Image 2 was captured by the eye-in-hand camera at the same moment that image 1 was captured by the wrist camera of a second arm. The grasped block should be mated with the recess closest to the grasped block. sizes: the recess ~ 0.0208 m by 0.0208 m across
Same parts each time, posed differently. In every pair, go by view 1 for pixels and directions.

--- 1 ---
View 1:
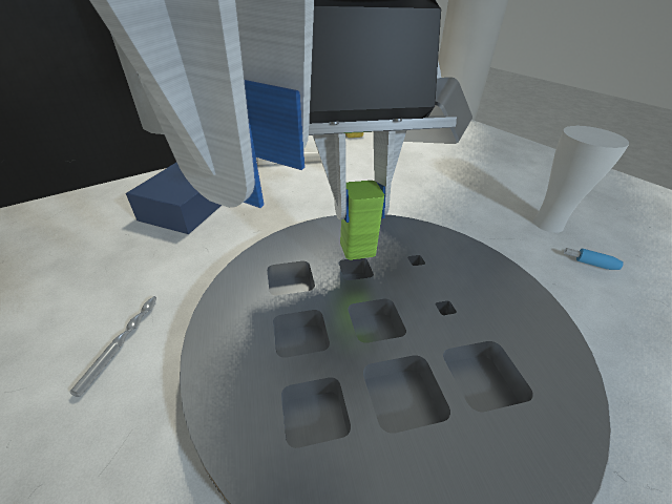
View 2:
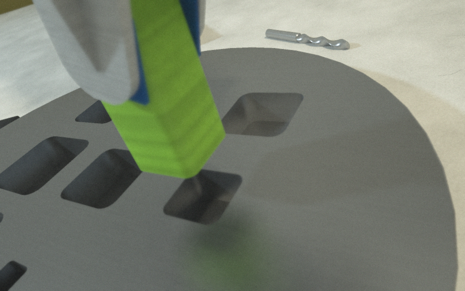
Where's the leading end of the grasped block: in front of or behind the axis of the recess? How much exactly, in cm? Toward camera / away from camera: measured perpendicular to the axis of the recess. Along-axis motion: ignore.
0.00 cm
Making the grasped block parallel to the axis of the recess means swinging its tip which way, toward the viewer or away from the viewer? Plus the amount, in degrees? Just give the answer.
0.0°
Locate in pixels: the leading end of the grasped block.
(357,248)

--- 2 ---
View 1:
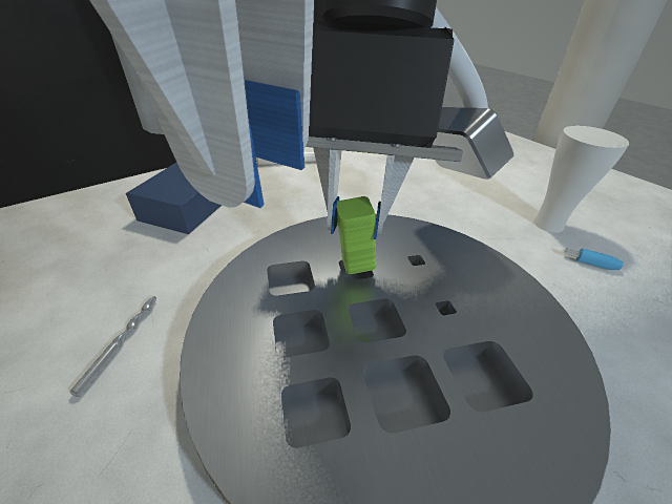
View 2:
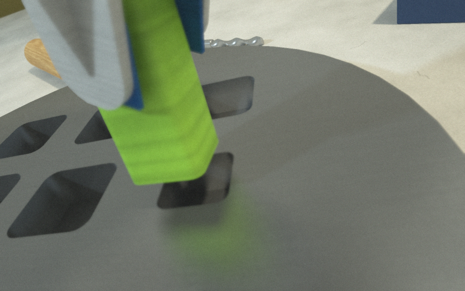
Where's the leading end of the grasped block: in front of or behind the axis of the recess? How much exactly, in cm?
0.20 cm in front
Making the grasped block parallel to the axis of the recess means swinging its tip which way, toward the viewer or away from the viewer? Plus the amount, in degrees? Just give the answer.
2.7° toward
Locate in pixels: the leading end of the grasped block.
(358,261)

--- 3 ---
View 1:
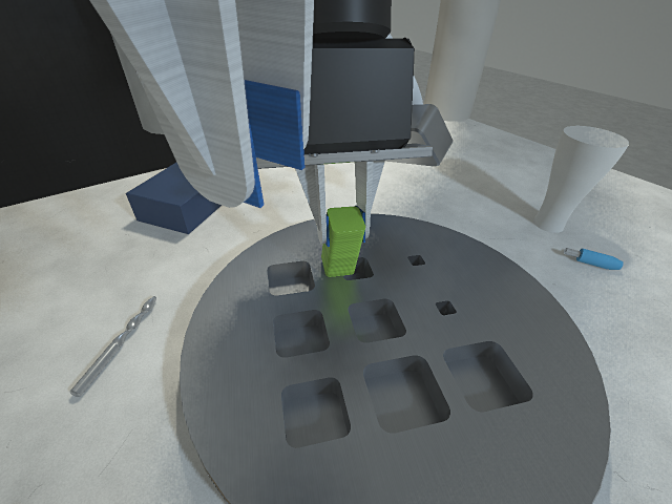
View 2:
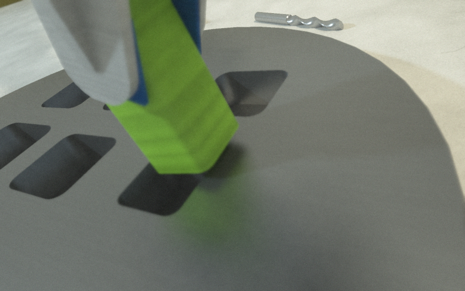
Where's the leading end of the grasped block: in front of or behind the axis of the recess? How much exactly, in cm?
0.07 cm behind
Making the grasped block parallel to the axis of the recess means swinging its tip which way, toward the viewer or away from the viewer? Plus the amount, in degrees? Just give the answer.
9.8° toward
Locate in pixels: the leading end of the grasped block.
(337,263)
